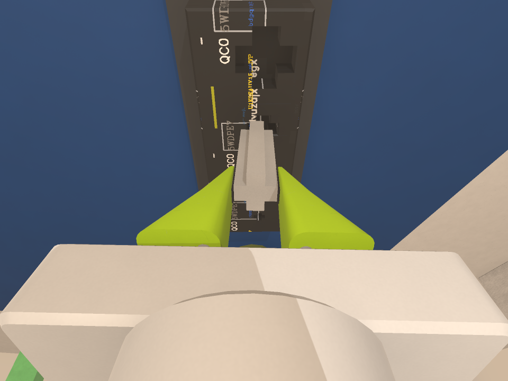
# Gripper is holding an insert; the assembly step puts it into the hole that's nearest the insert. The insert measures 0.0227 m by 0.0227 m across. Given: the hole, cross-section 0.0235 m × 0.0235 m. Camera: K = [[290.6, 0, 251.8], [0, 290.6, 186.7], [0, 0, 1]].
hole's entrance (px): (262, 129)
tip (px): (256, 135)
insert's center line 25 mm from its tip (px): (256, 151)
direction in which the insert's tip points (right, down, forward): [0.02, -0.56, 0.83]
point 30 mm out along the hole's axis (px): (264, 153)
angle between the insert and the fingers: 0°
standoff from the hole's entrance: 16 mm
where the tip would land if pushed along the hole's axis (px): (255, 123)
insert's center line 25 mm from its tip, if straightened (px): (257, 157)
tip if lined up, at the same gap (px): (263, 141)

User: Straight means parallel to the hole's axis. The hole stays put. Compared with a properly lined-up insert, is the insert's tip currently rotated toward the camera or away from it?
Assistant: The tip is rotated 11° away from the camera.

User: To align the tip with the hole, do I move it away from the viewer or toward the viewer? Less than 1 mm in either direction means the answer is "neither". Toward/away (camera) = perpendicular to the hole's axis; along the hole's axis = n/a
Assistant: away

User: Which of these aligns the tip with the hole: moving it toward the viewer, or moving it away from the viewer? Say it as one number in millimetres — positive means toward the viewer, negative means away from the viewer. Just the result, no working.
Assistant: -6

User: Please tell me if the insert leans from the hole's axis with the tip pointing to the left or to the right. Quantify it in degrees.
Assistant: right, 2°
